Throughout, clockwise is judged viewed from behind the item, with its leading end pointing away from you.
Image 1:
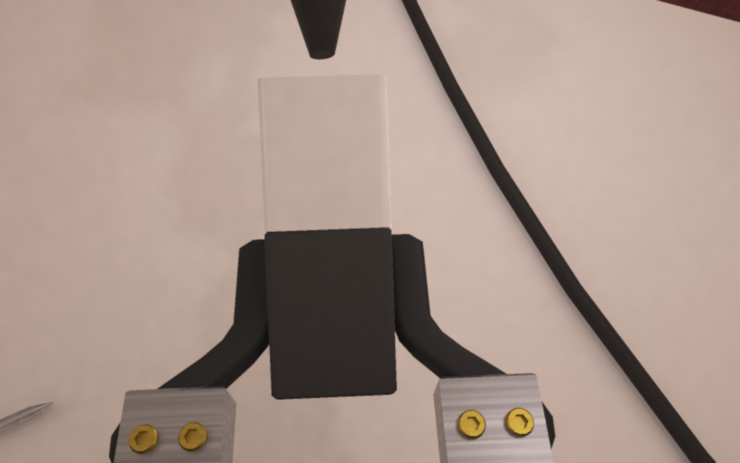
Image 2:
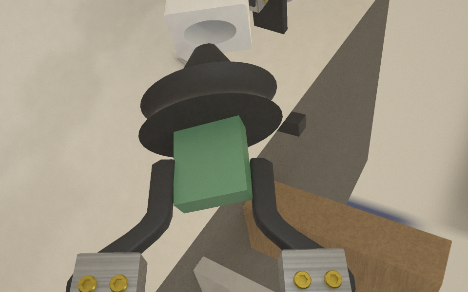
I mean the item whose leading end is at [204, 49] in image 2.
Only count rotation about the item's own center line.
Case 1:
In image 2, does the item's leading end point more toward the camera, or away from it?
Away
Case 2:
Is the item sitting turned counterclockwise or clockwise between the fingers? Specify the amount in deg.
18 deg counterclockwise
